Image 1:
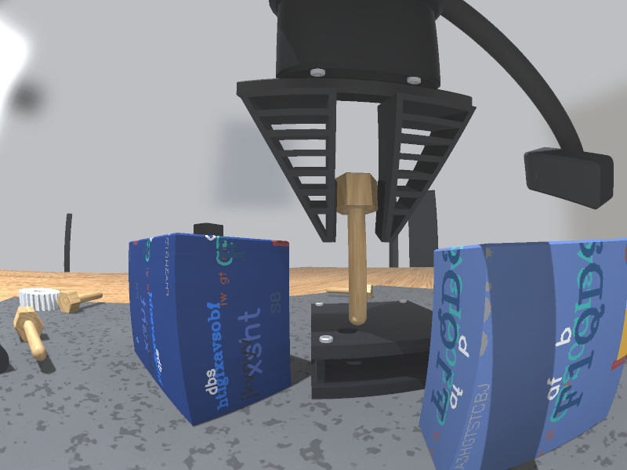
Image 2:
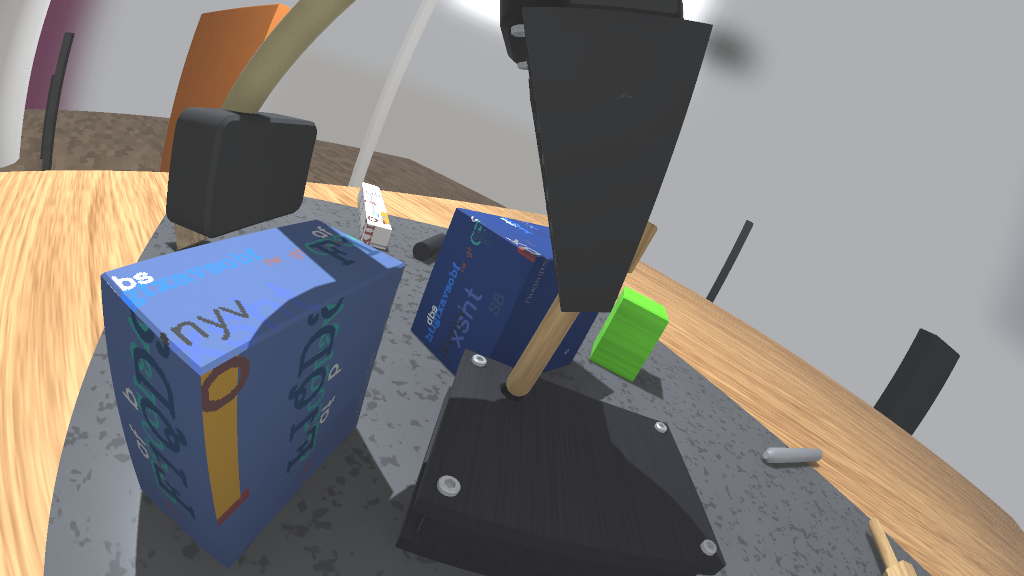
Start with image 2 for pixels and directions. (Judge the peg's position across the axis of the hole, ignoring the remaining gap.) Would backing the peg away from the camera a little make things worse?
No

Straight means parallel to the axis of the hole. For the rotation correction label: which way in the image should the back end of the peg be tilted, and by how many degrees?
Left, 4°
